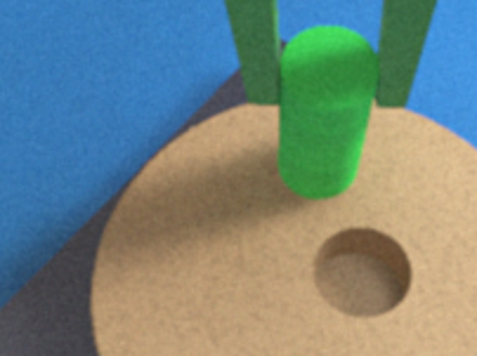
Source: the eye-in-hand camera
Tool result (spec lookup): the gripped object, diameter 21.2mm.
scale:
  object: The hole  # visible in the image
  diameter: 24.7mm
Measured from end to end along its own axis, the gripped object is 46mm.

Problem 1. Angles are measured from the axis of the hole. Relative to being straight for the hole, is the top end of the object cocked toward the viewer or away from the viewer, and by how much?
Toward the viewer, 6°
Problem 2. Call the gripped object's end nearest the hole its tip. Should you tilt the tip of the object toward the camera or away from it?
toward
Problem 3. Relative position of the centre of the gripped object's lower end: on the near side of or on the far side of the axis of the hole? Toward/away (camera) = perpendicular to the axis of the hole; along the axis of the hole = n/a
Far side
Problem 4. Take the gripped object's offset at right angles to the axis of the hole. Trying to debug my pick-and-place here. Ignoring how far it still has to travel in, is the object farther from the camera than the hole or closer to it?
Farther
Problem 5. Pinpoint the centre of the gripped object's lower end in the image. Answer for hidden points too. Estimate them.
[318, 162]
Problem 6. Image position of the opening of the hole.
[362, 271]
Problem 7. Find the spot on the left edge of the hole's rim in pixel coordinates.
[313, 263]
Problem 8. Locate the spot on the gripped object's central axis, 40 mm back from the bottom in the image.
[328, 82]
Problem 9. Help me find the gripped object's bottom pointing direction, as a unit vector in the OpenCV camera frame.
[-0.04, 0.40, 0.92]
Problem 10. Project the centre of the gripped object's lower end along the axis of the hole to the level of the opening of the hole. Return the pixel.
[317, 167]
